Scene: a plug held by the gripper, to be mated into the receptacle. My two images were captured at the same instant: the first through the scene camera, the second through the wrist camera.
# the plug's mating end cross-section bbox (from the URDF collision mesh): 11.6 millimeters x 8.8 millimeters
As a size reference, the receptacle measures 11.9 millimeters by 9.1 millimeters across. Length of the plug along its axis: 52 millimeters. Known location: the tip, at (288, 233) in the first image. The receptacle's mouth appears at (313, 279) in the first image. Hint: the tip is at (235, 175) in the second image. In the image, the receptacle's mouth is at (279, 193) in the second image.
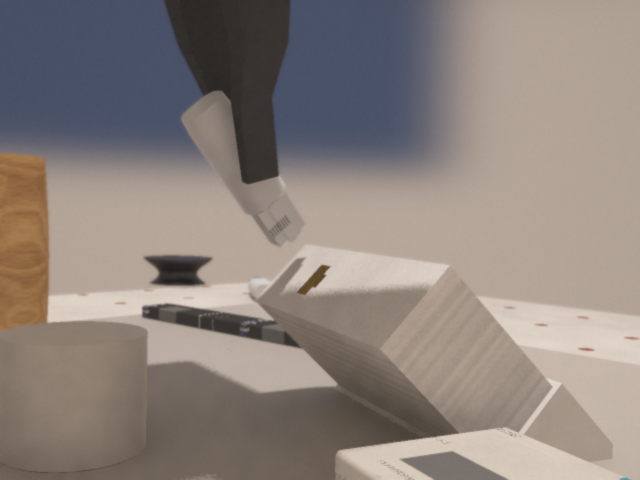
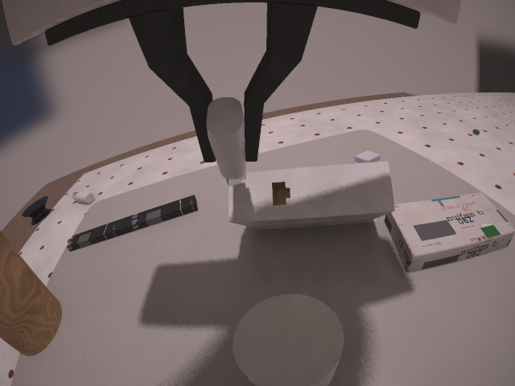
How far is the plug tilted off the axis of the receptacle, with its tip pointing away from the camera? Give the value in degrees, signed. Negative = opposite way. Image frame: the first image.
13

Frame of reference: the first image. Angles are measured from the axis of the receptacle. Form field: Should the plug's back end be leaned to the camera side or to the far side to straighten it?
The back end should be leaned 13° to the far side.

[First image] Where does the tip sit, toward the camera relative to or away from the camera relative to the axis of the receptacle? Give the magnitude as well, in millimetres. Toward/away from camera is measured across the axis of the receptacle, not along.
away, 22 mm

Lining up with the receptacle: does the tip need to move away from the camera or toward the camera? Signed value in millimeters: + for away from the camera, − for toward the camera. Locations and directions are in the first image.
-22

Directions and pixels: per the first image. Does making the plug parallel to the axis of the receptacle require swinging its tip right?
yes

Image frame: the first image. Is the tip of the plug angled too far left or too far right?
Too far left
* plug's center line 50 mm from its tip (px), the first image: (205, 110)
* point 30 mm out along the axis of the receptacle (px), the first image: (247, 208)
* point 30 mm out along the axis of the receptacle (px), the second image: (267, 178)
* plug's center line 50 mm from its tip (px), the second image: (224, 118)
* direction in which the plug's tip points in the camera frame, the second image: [-0.01, 0.28, 0.96]
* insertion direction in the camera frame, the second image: [0.25, 0.19, 0.95]
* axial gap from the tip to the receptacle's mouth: 9 mm
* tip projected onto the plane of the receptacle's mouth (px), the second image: (240, 179)
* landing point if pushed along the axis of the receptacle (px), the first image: (306, 253)

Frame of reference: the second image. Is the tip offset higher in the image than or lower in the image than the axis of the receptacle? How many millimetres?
higher, 8 mm

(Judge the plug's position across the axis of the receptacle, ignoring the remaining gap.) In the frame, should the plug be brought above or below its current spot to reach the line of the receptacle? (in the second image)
Below
